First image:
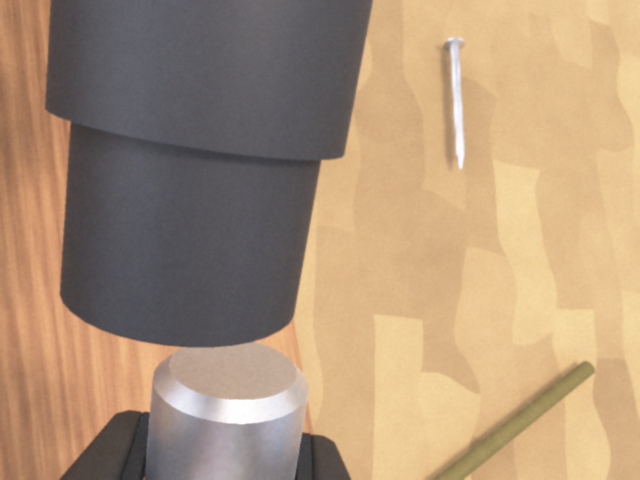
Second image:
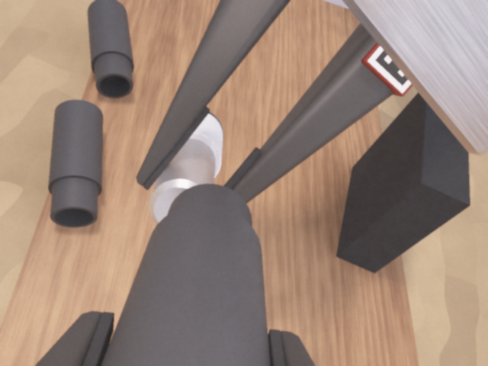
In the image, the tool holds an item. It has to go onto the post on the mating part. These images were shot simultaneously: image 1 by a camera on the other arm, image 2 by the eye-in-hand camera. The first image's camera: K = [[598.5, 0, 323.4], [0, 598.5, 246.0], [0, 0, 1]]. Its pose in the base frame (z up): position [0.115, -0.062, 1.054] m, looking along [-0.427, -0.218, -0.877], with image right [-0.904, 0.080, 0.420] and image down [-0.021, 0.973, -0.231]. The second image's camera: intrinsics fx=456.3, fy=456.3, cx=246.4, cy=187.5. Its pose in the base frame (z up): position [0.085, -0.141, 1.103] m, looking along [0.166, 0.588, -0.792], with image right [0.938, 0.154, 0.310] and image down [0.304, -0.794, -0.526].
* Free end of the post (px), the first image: (234, 366)
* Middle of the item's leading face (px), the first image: (182, 297)
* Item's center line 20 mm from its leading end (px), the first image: (204, 114)
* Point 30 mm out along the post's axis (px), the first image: (262, 134)
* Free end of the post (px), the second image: (179, 210)
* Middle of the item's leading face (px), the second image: (209, 222)
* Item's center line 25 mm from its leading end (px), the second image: (202, 269)
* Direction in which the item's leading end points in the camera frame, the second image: [-0.01, -0.39, 0.92]
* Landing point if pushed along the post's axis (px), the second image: (211, 204)
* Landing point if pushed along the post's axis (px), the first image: (173, 393)
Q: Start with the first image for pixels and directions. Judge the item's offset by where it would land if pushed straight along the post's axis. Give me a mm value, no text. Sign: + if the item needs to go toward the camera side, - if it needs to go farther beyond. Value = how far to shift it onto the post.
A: -7.7
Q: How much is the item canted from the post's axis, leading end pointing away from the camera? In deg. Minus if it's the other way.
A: 0
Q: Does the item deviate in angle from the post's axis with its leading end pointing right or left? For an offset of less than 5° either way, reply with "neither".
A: neither
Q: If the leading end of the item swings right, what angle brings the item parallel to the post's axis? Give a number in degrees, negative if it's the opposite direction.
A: +1
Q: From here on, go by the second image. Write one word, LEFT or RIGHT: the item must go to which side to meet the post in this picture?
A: LEFT
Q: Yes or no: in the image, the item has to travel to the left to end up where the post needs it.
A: Yes
